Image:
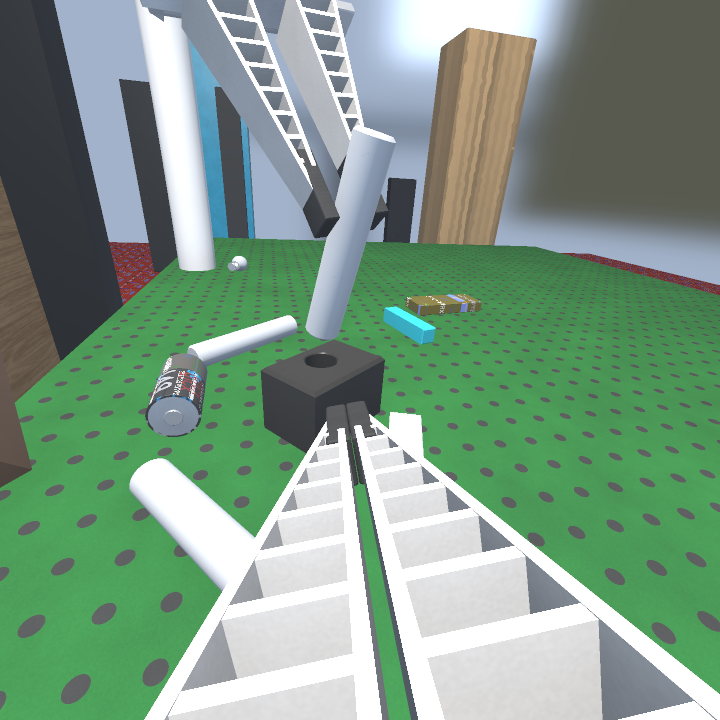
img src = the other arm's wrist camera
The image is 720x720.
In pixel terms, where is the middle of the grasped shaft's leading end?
(321, 332)
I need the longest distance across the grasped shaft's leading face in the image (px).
28
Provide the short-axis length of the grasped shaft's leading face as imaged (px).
14
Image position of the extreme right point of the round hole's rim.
(337, 360)
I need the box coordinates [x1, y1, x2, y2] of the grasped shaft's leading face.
[307, 324, 335, 340]
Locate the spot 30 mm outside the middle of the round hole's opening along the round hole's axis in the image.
(321, 307)
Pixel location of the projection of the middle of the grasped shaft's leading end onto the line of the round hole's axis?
(321, 332)
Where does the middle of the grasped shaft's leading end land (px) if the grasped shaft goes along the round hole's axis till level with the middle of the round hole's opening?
(321, 359)
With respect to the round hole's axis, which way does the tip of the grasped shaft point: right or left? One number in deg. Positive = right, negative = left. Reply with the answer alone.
-12
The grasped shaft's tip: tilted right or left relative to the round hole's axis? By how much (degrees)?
12° left
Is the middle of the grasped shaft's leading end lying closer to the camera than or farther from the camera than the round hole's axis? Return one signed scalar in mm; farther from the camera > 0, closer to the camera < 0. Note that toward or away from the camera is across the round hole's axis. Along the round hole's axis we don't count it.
0
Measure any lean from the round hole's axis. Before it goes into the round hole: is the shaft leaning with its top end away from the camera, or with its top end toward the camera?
toward
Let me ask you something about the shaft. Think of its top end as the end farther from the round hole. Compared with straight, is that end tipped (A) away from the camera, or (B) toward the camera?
B
